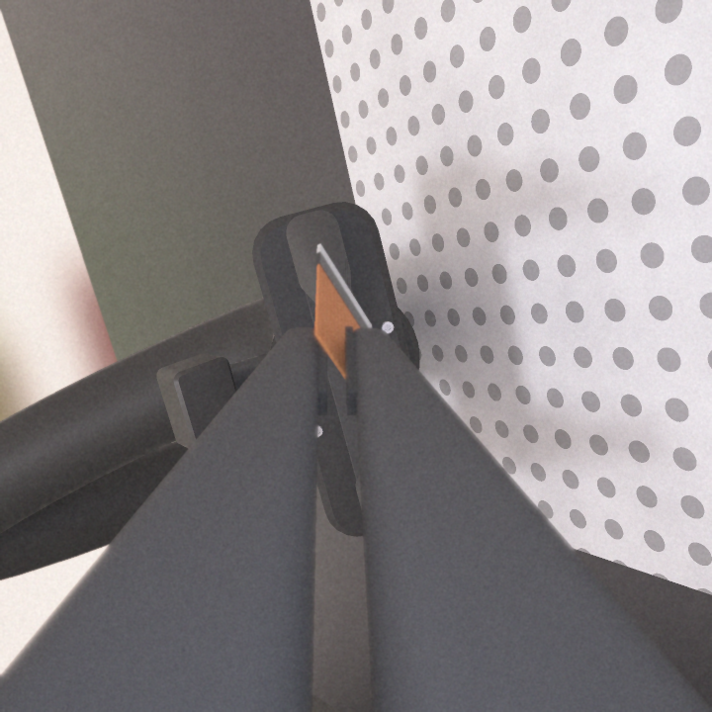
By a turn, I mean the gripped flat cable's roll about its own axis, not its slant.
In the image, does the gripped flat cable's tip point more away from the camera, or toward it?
away

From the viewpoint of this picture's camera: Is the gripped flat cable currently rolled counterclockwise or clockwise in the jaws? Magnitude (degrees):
counterclockwise, 31°

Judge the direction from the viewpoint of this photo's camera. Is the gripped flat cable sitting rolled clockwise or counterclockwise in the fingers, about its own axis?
counterclockwise
